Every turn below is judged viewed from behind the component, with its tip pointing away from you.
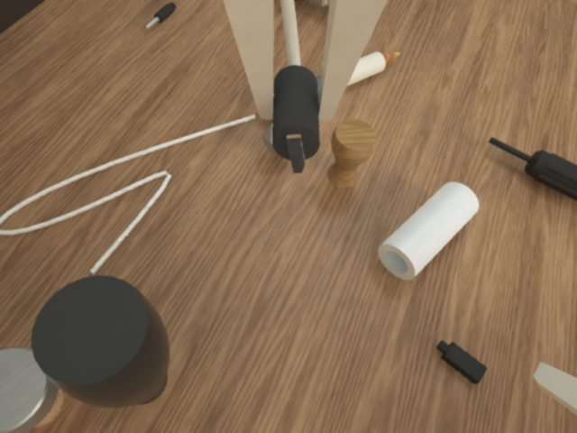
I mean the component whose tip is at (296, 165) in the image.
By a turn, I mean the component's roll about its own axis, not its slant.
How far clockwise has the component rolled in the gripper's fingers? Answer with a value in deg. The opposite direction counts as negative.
10

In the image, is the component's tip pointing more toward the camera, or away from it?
Toward
